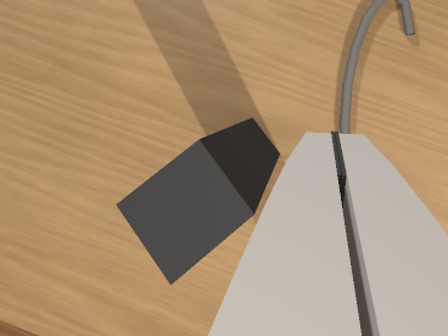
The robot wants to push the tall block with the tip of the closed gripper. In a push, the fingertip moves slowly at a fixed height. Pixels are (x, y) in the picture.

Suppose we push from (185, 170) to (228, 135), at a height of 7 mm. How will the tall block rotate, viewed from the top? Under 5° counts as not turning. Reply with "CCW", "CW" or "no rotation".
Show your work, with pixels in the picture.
In the picture, it goes mostly right.
The center of mass is at (226, 170). Projected to the push's height, it's at (244, 153).
The push's line passes above the center of mass.
Pushing right, above the center of mass, turns it clockwise.
Answer: CW
